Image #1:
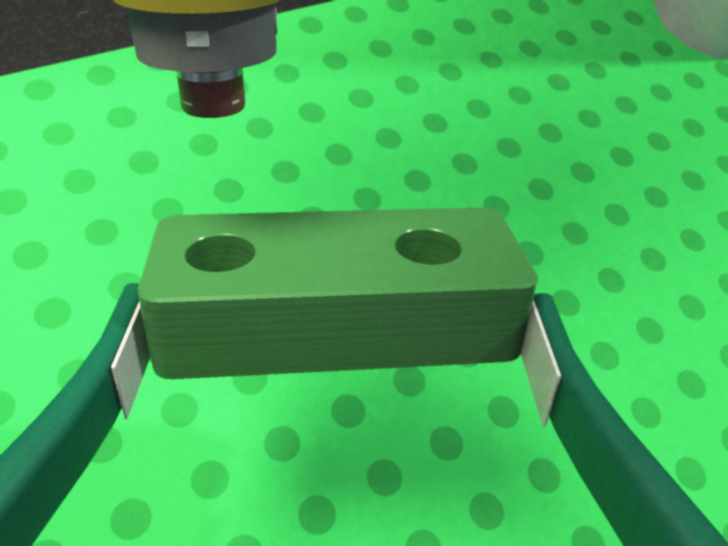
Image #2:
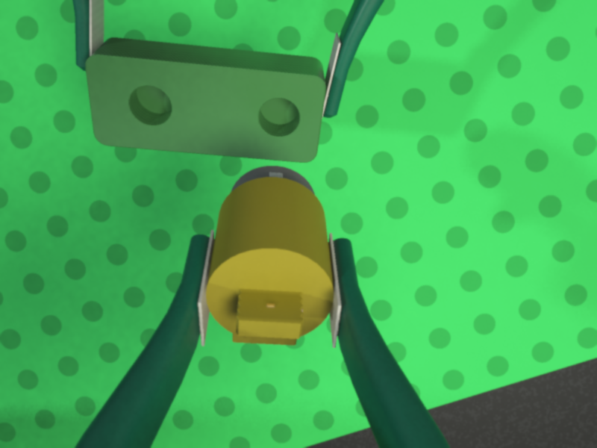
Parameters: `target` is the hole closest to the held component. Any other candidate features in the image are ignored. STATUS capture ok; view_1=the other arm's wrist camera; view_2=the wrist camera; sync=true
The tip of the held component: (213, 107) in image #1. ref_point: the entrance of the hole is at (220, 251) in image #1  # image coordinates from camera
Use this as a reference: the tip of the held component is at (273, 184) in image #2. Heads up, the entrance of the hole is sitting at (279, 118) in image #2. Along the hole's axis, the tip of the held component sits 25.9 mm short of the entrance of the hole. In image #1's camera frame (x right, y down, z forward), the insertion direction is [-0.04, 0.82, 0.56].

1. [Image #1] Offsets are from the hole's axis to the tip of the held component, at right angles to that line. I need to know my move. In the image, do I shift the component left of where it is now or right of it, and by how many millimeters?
Left of it, 1.5 mm
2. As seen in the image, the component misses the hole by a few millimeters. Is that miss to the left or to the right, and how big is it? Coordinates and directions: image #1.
To the right, 1.5 mm
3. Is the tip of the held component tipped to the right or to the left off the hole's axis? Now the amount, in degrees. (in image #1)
right, 1°
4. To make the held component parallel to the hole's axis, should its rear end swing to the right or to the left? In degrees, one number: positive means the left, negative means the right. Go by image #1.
-1
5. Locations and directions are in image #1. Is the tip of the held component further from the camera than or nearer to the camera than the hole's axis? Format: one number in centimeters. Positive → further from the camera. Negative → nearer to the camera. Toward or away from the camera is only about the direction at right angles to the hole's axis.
1.01
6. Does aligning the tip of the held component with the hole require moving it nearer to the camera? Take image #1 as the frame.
yes
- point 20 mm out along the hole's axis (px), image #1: (210, 159)
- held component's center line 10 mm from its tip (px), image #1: (207, 53)
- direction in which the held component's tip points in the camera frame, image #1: [-0.02, 0.83, 0.55]
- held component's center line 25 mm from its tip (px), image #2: (271, 233)
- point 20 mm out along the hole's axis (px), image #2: (277, 145)
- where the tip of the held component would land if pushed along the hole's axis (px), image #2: (275, 145)
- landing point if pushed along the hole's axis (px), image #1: (225, 225)
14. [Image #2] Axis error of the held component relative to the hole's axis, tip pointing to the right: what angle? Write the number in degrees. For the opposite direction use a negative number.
-1
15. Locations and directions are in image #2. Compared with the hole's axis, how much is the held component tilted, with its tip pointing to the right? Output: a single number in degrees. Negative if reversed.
-1
